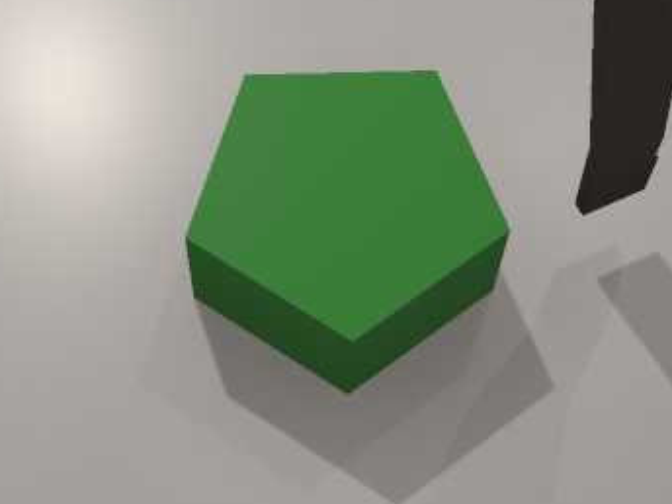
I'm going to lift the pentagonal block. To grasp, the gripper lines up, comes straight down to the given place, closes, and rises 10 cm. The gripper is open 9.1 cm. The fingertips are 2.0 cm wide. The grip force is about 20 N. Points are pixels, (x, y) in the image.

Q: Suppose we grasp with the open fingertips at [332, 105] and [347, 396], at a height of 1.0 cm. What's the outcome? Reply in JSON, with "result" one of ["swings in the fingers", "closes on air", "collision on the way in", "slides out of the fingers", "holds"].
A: {"result": "holds"}
